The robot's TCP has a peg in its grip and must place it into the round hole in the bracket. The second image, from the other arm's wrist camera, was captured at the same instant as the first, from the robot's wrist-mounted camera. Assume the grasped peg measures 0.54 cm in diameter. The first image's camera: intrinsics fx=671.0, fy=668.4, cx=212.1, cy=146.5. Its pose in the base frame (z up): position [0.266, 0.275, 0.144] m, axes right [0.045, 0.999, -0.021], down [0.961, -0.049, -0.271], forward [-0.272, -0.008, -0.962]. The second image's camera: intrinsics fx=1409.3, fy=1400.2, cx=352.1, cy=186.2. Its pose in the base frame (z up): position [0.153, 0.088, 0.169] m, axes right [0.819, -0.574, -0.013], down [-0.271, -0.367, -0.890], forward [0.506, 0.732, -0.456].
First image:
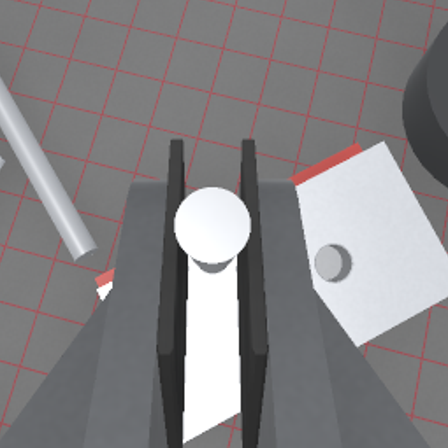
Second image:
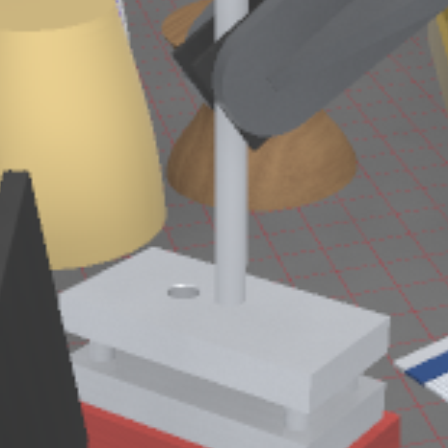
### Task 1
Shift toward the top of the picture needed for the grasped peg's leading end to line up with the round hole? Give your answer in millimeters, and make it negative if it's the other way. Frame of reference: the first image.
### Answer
-1.2
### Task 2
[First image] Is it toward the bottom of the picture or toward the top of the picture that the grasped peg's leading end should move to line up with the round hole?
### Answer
Down
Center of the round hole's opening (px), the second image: (183, 291)
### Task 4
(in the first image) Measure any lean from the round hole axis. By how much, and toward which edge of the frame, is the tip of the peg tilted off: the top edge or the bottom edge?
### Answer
2.4° toward the bottom edge
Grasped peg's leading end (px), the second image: (230, 299)
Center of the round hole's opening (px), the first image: (334, 263)
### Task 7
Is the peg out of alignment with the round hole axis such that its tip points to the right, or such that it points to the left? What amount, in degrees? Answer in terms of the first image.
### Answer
Right, 2.3°
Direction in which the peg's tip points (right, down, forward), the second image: [-0.04, 0.91, 0.40]
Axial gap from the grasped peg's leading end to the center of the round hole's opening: 7.4 mm
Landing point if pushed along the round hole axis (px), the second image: (229, 337)
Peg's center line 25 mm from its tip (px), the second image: (231, 168)
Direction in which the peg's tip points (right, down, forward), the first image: [0.00, 0.20, 0.98]
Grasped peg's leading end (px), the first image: (212, 256)
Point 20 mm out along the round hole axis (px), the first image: (365, 265)
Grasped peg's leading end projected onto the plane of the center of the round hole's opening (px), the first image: (210, 256)
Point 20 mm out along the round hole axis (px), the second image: (184, 192)
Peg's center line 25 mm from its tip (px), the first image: (212, 248)
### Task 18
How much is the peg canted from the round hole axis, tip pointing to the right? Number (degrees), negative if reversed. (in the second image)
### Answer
+1.1
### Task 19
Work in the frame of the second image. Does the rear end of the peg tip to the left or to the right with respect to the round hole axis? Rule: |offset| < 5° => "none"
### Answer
none
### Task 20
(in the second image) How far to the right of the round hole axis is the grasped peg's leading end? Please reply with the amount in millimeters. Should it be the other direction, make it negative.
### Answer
+8.5
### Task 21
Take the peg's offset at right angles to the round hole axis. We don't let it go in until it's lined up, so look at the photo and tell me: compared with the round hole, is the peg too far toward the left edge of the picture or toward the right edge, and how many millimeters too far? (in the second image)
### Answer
Toward the right edge, 8.5 mm
